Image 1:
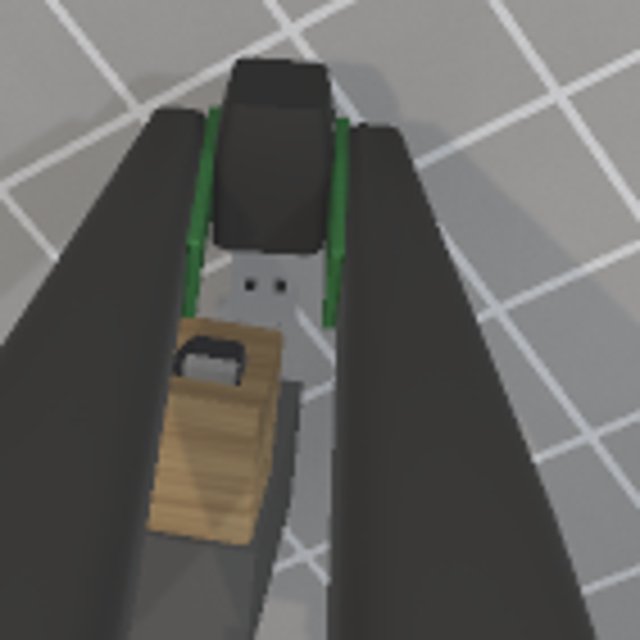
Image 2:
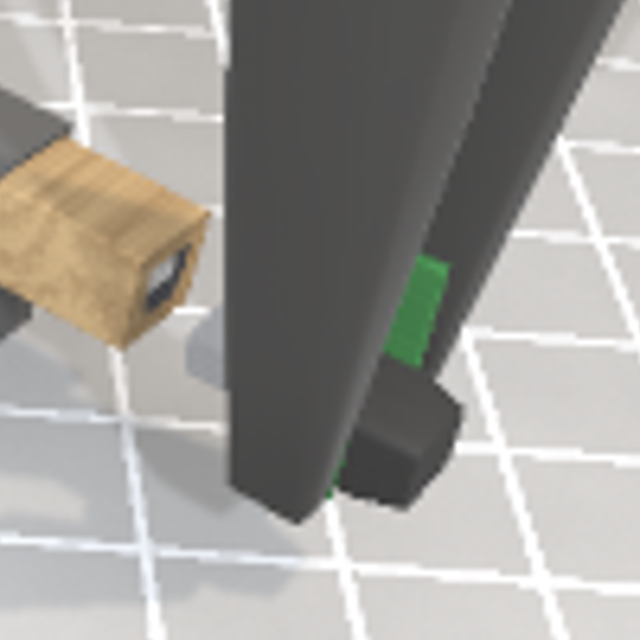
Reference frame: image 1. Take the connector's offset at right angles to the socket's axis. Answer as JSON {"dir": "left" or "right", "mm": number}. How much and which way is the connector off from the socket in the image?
{"dir": "right", "mm": 5.8}
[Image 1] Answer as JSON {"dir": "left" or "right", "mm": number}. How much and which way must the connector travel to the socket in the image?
{"dir": "left", "mm": 5.8}
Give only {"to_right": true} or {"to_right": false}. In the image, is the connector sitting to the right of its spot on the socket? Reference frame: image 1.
{"to_right": true}
